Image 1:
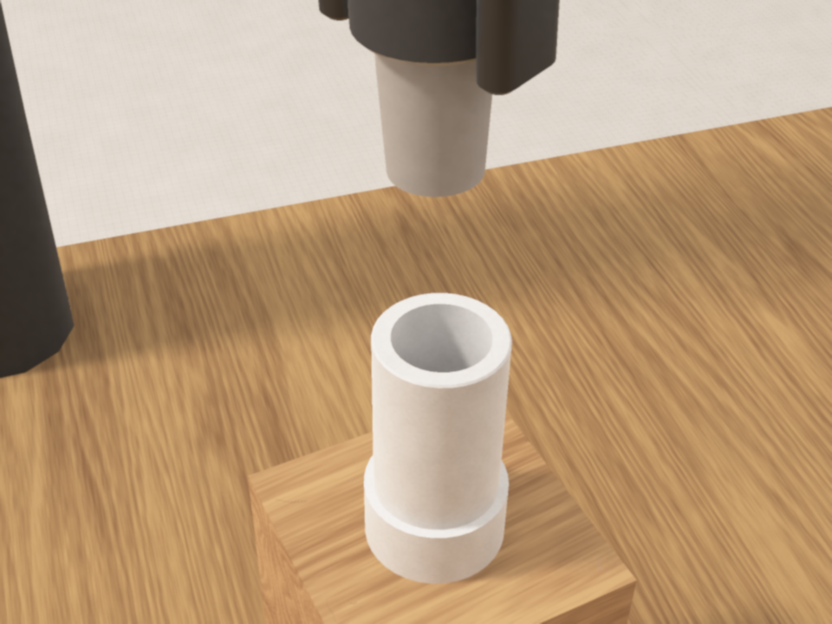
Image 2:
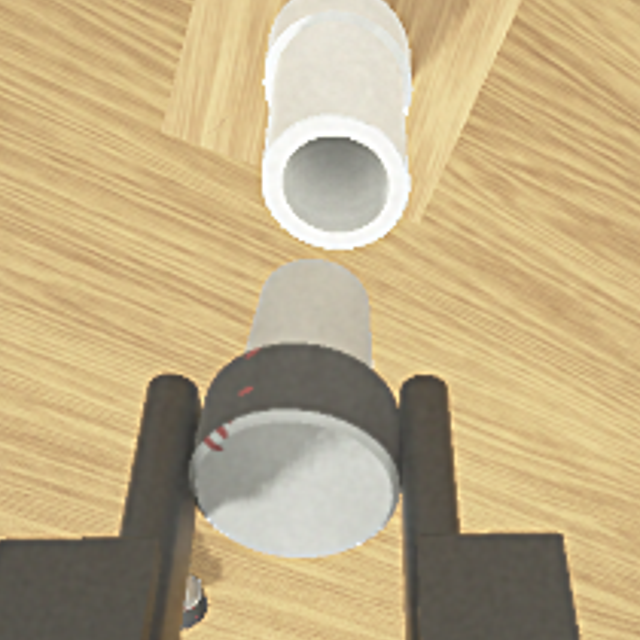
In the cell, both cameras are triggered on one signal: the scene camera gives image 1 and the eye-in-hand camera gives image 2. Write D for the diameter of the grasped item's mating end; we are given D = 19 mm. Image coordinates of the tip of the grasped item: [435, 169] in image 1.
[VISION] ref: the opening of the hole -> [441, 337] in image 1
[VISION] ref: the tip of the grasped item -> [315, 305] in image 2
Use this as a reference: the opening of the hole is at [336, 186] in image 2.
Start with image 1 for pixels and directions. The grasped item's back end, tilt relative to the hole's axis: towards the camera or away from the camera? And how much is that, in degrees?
Away, 1°
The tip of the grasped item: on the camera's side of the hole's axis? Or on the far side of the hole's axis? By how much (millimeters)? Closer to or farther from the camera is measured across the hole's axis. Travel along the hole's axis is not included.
Far side, 2 mm
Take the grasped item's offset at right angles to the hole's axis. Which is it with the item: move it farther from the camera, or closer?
Move it closer to the camera, 2 mm.
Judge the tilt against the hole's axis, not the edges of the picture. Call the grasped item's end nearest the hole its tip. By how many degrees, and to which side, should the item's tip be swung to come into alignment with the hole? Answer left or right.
2 degrees, left
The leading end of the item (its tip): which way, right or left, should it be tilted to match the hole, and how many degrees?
Left, 2°
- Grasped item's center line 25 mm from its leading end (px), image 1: [435, 33]
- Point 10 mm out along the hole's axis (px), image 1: [443, 296]
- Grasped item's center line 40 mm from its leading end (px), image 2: [295, 490]
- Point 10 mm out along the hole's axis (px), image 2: [335, 215]
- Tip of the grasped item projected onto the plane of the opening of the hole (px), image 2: [321, 185]
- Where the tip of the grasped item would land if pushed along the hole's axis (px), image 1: [431, 330]
